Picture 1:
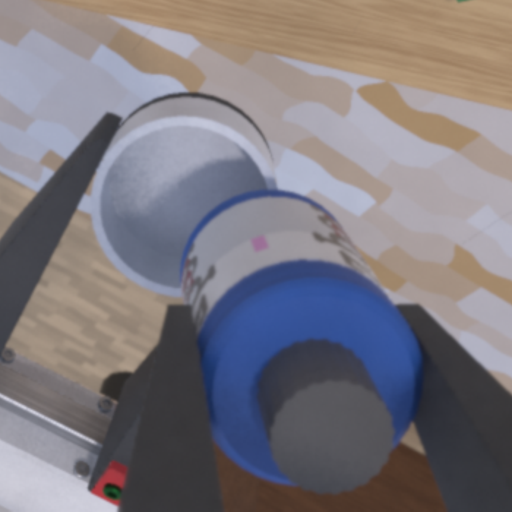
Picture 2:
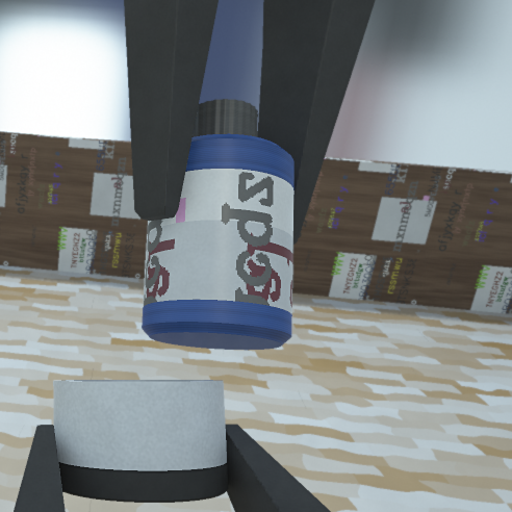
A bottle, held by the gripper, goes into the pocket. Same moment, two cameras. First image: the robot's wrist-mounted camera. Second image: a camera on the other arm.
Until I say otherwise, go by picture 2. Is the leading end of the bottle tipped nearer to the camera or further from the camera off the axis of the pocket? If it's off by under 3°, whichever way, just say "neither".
Nearer

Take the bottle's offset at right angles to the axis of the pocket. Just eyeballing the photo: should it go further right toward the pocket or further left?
It should go further left.
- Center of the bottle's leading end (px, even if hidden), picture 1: [265, 268]
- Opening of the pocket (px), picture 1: [184, 208]
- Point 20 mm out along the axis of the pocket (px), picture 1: [180, 244]
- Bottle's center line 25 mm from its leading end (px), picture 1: [288, 327]
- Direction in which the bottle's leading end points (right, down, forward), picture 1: [-0.03, -0.19, 0.98]
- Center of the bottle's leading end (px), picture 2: [214, 341]
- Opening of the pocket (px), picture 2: [136, 380]
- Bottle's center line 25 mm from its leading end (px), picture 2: [217, 239]
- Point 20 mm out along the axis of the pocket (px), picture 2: [134, 295]
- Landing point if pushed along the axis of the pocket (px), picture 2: [215, 380]
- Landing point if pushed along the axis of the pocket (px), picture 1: [263, 251]
